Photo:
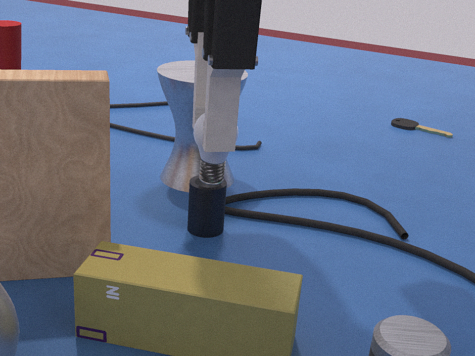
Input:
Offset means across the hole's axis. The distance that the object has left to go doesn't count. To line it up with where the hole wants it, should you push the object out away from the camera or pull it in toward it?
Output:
Push out
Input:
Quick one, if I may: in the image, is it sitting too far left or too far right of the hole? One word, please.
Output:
right
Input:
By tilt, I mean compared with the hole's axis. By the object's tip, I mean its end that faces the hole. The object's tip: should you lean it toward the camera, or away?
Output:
toward
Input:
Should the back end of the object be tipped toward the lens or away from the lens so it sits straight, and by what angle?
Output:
Away from the lens, 8.5°
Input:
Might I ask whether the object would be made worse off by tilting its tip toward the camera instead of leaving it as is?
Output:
No
